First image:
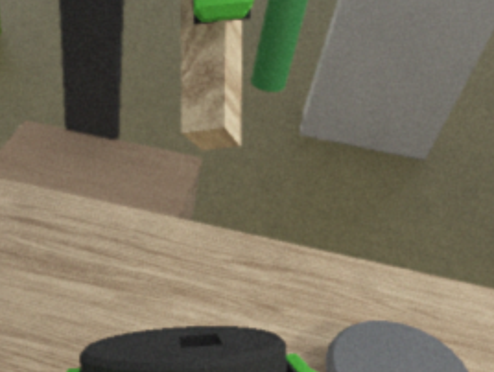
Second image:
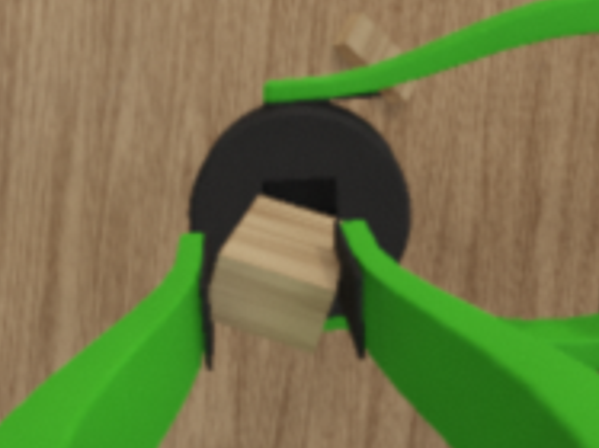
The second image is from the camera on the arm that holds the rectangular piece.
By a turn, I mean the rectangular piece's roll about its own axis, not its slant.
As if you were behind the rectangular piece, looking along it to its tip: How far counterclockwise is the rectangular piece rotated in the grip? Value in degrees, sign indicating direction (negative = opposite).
-20
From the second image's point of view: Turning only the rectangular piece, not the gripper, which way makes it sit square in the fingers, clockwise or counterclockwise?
Counterclockwise
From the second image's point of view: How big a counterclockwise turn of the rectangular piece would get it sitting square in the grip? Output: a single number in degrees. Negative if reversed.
+20
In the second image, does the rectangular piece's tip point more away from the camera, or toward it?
Away
